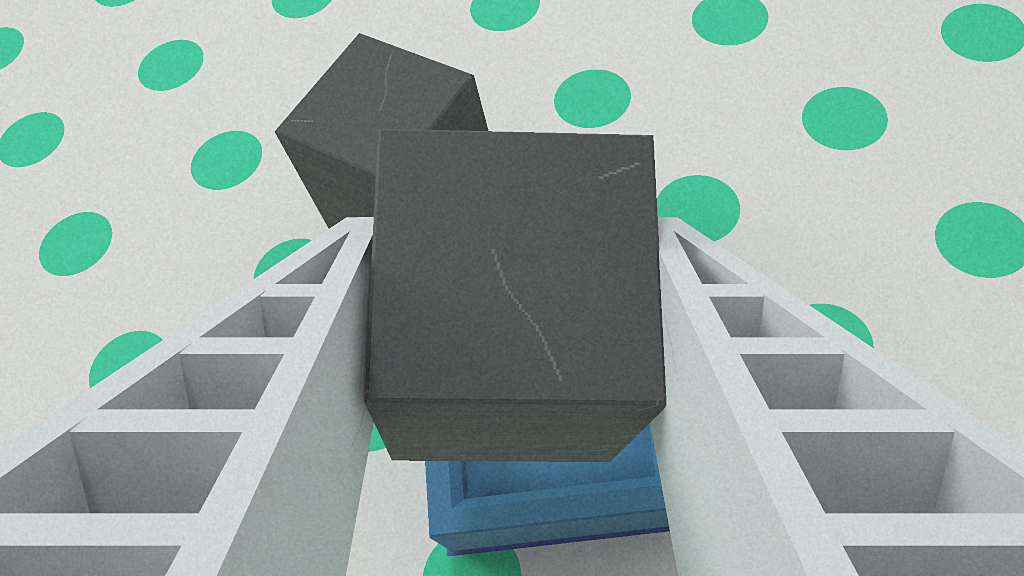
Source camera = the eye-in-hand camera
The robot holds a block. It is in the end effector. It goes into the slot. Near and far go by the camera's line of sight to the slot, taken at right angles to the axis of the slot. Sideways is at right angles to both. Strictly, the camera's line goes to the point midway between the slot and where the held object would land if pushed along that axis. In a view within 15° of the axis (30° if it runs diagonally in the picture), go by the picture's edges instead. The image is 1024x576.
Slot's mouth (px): (547, 391)
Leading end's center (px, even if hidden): (501, 356)
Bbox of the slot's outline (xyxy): [448, 291, 656, 497]
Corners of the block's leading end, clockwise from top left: (402, 258), (600, 261), (606, 459), (395, 458)
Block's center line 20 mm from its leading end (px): (508, 316)
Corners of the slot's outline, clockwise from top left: (448, 316), (628, 291), (656, 474), (461, 497)
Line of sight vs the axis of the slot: 17°
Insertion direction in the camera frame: [0.14, 0.37, 0.92]
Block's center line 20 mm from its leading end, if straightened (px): (478, 307)
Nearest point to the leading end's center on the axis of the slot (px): (519, 317)
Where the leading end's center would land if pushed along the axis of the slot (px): (533, 422)
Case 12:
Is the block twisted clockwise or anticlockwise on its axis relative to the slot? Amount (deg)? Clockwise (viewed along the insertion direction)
Clockwise, 5°
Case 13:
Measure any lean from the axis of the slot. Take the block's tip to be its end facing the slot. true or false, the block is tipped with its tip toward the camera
false
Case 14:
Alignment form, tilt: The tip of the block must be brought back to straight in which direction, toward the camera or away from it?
The tip must be brought back 7° toward the camera.
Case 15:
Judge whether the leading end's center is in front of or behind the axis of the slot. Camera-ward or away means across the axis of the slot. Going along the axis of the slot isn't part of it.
In front
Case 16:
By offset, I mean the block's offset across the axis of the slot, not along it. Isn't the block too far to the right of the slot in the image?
No
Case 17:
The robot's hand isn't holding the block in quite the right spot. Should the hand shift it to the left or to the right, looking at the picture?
It should shift it to the right.
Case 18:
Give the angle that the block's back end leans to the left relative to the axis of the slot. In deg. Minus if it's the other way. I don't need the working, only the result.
-9
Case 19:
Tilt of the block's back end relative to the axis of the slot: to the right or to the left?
Right
